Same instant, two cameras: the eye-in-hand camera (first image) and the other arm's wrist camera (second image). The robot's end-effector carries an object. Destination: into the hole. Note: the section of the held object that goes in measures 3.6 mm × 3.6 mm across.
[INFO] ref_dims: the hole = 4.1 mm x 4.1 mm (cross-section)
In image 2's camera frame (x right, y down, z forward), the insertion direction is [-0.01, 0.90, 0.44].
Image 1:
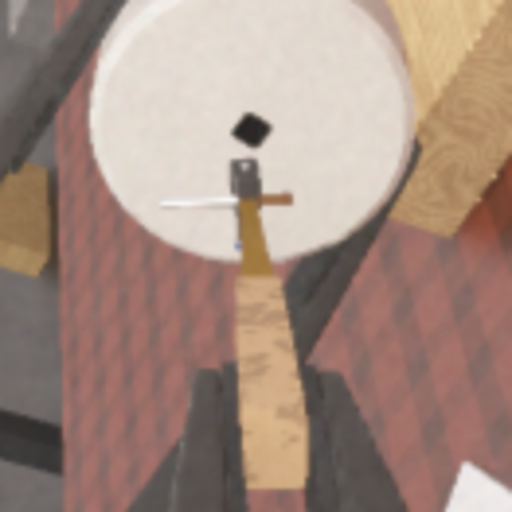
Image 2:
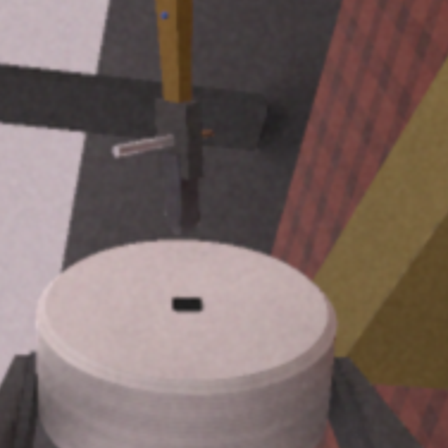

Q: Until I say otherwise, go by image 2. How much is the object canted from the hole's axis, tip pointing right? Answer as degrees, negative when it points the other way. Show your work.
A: Tip at (183, 232)
20 mm back along its center line: (177, 82)
If it were straight, that would be at (188, 88)
The difference has a component of 11.3 px left
At about 7.9 px/mm, that's 11.3 / 7.9 = 1.4 mm
Its tail end leans asin(1.4 / 20) = 4° that way, so its tip points right
Final answer: 4

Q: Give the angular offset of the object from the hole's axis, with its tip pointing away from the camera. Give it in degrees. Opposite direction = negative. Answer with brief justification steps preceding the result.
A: If it were straight, the object would be seen about 64° from end-on
It's seen about 73° from end-on
Its tail end leans 73 - 64 = 9° away from the camera, so its tip points towards the camera
Final answer: -9
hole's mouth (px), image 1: (251, 130)
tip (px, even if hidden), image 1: (243, 168)
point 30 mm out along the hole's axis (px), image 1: (251, 245)
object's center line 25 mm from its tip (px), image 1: (250, 235)
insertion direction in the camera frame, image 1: [0.02, -0.45, 0.89]
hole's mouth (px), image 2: (187, 304)
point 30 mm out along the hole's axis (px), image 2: (195, 95)
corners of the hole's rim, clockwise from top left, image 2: (171, 296), (201, 297), (203, 311), (172, 311)
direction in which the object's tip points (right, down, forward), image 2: [0.05, 0.96, 0.29]
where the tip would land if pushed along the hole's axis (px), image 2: (180, 305)
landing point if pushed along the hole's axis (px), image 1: (243, 129)
